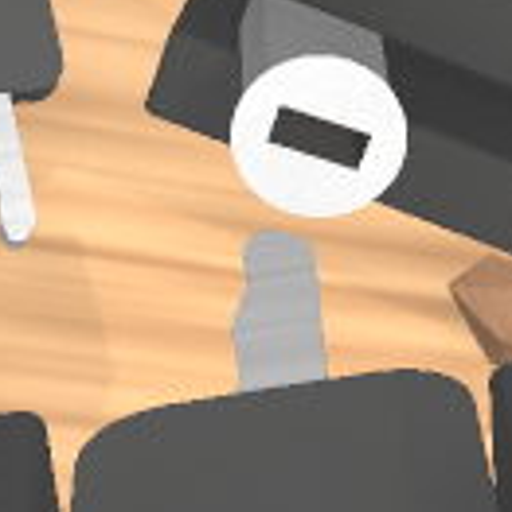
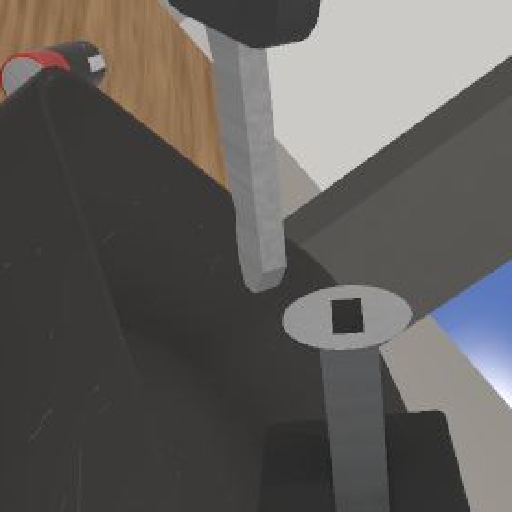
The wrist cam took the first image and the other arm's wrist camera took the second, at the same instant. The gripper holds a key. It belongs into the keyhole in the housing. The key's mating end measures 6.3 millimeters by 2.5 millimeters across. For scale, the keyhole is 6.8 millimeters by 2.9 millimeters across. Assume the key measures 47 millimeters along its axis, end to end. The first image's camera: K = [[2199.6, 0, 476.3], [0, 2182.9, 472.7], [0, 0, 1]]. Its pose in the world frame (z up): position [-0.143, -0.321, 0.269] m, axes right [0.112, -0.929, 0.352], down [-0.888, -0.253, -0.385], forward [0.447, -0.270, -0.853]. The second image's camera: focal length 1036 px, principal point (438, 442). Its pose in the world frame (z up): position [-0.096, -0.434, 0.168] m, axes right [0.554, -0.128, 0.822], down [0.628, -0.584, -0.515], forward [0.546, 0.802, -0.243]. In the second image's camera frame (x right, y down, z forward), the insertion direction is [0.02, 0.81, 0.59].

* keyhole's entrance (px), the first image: (319, 137)
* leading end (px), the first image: (268, 247)
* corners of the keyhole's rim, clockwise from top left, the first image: (280, 104), (372, 134), (357, 170), (266, 141)
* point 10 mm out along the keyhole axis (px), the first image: (324, 199)
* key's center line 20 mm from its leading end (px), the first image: (276, 384)
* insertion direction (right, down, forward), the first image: [-0.10, -0.54, 0.84]
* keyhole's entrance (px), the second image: (347, 316)
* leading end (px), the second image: (261, 285)
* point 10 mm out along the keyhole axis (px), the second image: (339, 218)
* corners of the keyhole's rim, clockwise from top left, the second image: (330, 300), (360, 298), (364, 332), (332, 335)
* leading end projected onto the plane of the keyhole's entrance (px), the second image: (265, 316)
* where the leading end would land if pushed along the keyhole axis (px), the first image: (267, 226)
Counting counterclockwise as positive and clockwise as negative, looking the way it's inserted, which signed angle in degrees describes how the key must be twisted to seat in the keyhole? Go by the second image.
-29°
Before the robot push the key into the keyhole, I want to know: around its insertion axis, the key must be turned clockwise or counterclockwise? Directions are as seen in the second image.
Clockwise
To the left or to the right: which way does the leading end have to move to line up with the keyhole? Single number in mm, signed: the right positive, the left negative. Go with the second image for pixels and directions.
8
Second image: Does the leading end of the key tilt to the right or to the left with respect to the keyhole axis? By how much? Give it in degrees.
left, 1°
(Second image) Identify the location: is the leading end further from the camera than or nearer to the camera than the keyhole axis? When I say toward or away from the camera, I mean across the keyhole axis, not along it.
further
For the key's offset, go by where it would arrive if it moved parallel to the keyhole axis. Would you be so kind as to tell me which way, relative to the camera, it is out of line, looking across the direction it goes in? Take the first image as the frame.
Away from the camera
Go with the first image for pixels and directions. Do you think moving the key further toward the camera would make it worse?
No
